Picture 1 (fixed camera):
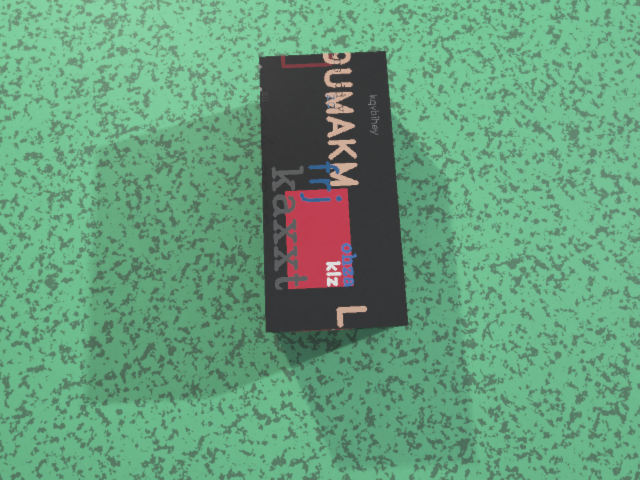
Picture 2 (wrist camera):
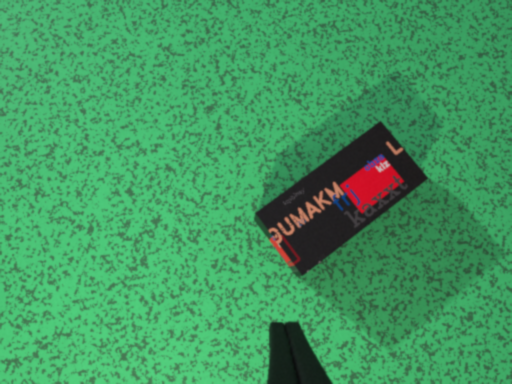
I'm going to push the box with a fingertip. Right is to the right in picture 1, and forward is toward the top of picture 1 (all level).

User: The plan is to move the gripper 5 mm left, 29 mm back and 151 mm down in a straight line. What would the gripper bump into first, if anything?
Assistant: Nothing
